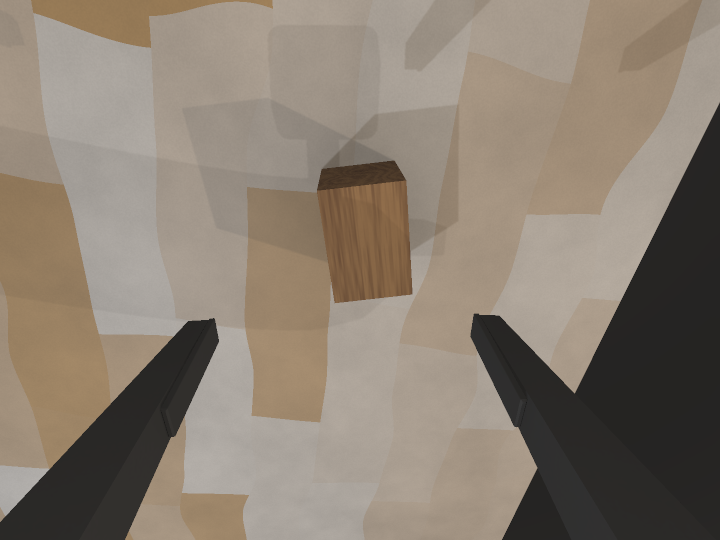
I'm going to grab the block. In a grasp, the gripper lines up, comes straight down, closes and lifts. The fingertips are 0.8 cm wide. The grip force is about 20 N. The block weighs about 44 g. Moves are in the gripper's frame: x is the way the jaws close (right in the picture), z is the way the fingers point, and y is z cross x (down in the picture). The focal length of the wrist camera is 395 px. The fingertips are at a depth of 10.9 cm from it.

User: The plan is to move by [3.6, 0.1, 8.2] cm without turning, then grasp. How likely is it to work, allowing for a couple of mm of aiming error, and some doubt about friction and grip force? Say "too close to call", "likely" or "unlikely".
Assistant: unlikely
